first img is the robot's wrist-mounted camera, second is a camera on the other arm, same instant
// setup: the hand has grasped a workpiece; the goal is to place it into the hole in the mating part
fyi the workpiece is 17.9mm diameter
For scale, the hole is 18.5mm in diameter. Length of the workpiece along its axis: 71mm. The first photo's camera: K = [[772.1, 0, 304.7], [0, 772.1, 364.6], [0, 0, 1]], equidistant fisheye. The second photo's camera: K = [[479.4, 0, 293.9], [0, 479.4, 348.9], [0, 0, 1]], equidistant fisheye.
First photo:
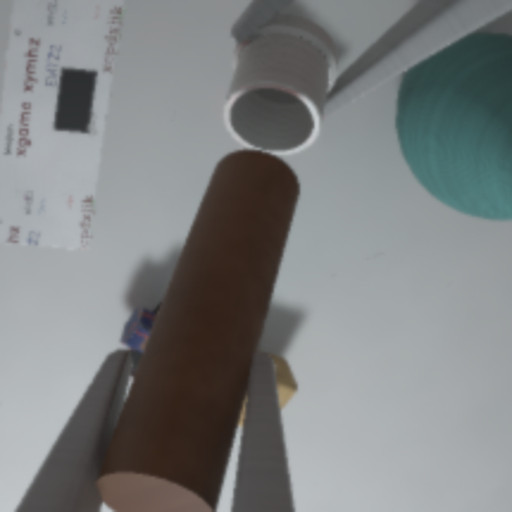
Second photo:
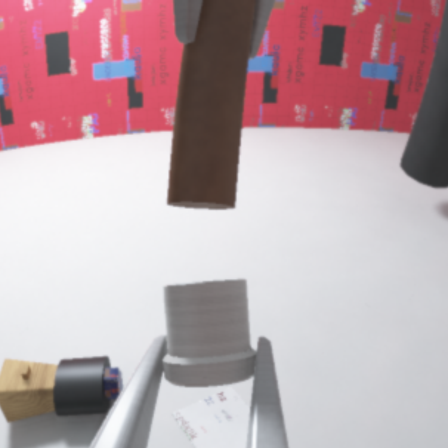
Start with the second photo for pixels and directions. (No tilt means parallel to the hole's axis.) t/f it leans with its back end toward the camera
true

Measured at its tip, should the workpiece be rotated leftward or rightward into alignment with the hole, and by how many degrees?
Rightward, 6°

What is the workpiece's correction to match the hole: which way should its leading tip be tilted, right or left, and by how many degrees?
Right, 6 degrees
